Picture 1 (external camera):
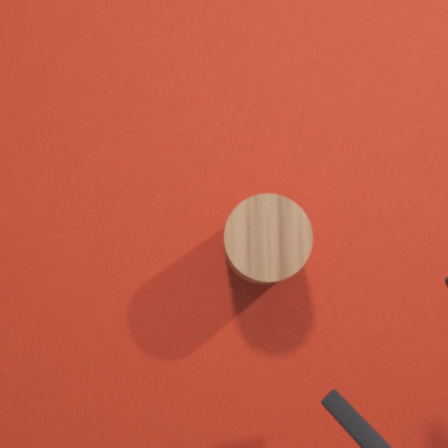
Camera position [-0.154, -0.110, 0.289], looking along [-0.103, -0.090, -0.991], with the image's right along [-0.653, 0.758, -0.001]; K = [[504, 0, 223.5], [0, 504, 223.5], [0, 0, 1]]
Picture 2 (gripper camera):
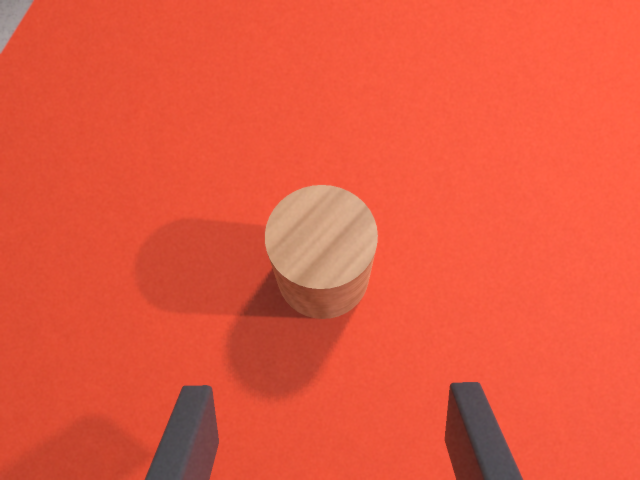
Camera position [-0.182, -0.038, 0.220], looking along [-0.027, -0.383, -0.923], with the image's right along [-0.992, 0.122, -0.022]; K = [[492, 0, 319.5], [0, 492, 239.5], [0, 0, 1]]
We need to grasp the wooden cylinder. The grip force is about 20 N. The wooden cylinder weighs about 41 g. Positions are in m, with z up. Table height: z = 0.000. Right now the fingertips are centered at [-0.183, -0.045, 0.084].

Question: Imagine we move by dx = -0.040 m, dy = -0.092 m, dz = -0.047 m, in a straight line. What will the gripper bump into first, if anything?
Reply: The wooden cylinder

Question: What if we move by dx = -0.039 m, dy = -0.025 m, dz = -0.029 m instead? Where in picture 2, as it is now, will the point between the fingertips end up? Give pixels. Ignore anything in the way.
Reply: [437, 326]

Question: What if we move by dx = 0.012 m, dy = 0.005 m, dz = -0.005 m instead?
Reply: [289, 440]

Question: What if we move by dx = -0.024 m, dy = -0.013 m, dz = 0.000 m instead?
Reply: [412, 351]

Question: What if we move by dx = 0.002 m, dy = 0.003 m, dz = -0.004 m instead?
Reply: [326, 425]

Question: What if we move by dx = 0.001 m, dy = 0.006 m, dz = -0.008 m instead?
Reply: [329, 439]

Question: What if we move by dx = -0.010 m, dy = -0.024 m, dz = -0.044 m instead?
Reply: [350, 347]

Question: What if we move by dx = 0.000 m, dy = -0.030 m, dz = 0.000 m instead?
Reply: [317, 303]
